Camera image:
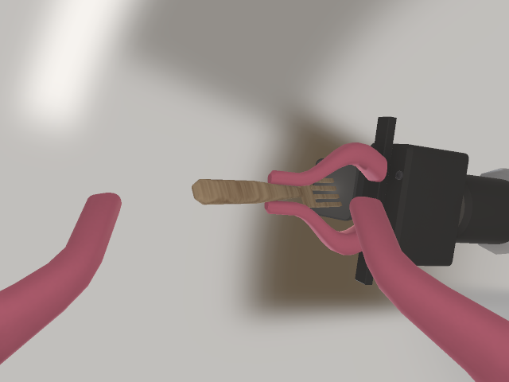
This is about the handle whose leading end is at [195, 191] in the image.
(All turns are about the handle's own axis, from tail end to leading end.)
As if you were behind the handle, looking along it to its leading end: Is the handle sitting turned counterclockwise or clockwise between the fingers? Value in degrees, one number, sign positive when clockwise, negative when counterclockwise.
30

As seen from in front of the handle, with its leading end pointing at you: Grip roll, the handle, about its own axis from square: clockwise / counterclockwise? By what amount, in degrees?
counterclockwise, 30°

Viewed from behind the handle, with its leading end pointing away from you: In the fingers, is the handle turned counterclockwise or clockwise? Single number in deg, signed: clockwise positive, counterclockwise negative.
30
